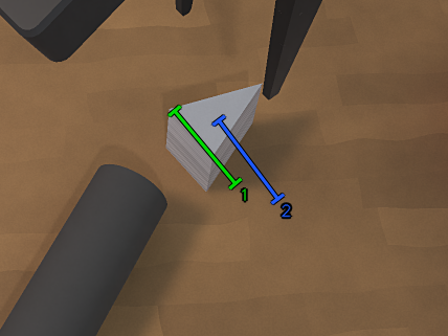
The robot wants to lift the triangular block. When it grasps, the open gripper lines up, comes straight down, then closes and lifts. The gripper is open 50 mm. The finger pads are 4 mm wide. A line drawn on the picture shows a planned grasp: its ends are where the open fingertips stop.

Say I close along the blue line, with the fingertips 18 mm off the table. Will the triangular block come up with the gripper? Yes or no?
No
